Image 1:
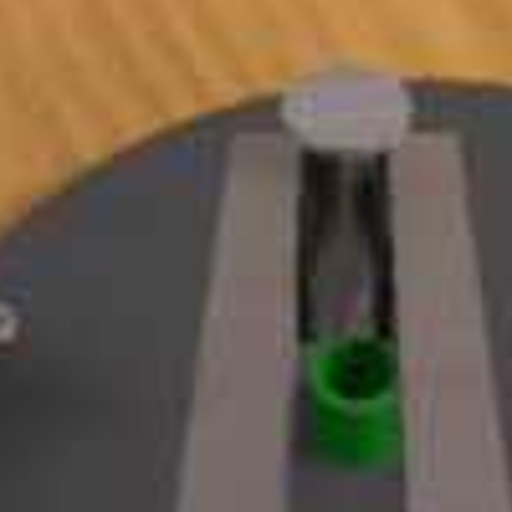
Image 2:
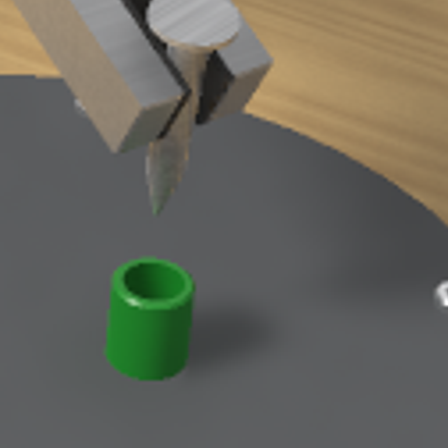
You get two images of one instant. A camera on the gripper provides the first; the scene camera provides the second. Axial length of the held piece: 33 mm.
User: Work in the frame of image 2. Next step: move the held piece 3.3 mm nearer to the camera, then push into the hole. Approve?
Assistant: No. Tilt the held piece's upper end 4 deg to the left and 5 deg further from the camera, pivoting on its lower end. Then make that move, and push it straight in.
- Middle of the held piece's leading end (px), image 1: (340, 347)
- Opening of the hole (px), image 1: (357, 369)
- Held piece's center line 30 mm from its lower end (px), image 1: (346, 130)
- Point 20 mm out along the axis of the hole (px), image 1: (360, 257)
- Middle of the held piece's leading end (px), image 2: (156, 213)
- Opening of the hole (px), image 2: (153, 281)
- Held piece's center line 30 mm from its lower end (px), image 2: (190, 34)
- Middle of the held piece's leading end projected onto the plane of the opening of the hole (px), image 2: (151, 265)
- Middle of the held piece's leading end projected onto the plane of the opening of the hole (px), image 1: (340, 391)
